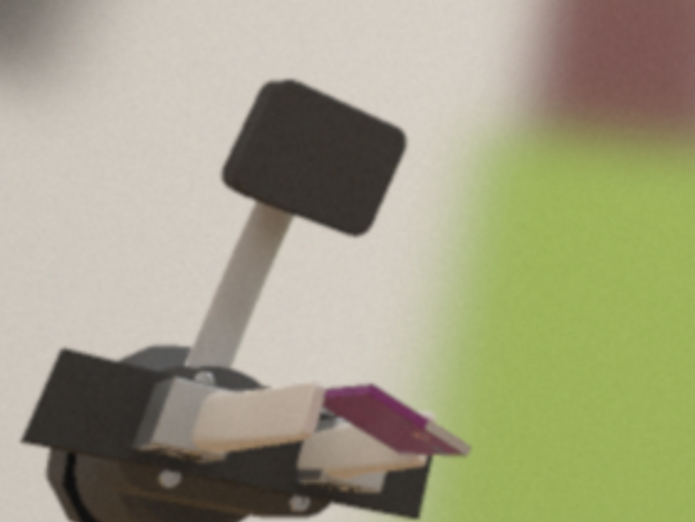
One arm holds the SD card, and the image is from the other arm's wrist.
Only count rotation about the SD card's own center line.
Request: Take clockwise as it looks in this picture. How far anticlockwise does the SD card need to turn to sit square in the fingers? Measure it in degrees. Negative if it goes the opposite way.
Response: 15.7

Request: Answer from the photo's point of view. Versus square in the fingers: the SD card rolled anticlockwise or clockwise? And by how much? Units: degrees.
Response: 15.7° clockwise

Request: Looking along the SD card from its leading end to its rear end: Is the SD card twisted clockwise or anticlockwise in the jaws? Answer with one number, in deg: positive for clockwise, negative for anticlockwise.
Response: 15.7

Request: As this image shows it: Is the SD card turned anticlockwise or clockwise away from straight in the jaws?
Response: clockwise
